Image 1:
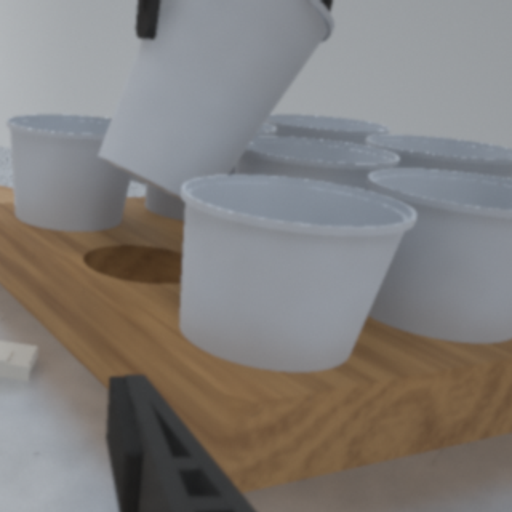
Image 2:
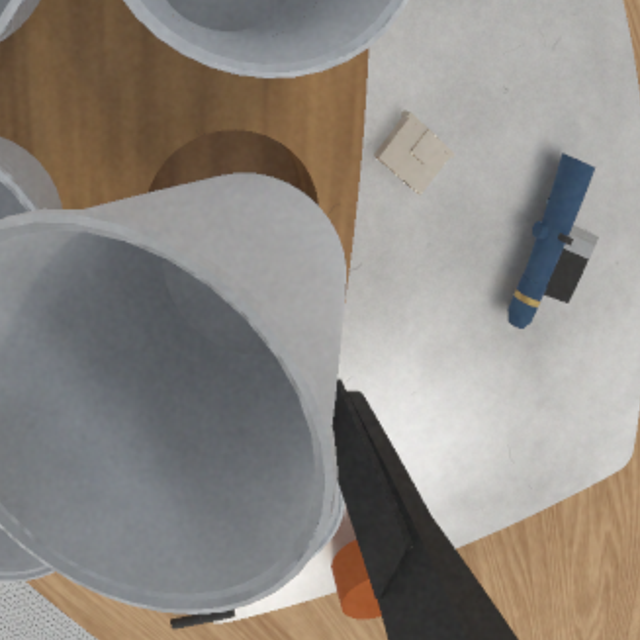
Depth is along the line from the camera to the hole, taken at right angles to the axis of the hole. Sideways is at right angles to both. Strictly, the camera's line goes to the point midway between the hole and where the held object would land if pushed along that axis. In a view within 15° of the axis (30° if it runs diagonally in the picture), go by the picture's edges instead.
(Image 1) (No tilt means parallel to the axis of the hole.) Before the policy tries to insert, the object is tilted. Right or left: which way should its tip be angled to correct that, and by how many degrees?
Right, 21 degrees
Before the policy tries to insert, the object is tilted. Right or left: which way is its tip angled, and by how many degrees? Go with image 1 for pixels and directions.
Left, 21 degrees
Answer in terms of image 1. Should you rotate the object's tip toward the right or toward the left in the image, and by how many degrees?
Toward the right, 21°
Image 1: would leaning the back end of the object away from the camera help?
no
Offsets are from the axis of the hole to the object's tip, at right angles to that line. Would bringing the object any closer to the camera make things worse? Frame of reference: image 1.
No
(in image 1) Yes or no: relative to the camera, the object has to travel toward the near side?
Yes
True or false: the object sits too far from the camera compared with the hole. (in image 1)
True
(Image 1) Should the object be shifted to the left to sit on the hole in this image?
No
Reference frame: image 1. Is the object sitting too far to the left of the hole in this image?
Yes
